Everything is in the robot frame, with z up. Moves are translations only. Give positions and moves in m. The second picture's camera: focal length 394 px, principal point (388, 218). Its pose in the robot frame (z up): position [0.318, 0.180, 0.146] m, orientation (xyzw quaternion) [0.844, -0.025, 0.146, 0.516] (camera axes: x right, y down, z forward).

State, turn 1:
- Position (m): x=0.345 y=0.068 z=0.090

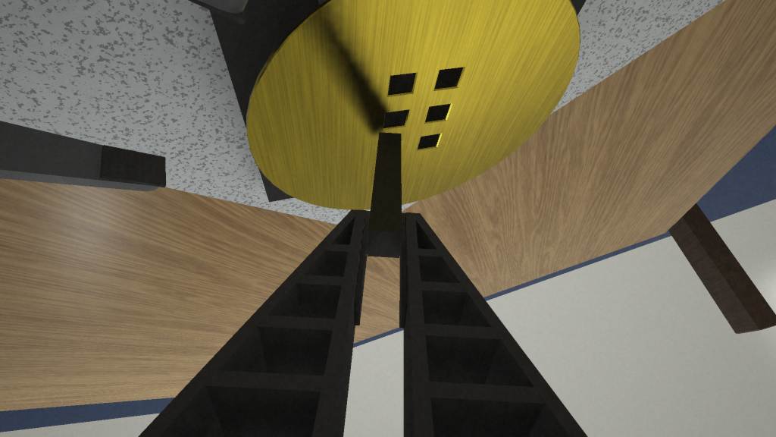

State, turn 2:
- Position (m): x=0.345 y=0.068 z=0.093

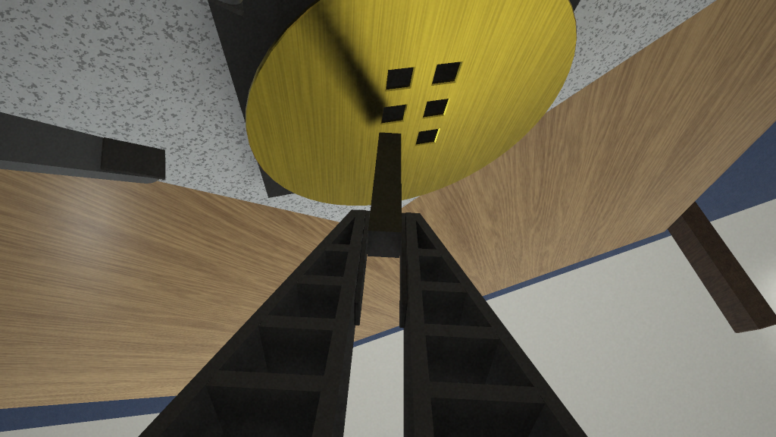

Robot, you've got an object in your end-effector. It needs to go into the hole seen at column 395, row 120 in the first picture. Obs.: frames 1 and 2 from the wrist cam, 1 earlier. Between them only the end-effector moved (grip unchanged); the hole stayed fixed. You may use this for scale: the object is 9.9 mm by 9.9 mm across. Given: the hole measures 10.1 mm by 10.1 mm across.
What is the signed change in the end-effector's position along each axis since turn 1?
x=0.000 y=0.000 z=0.003
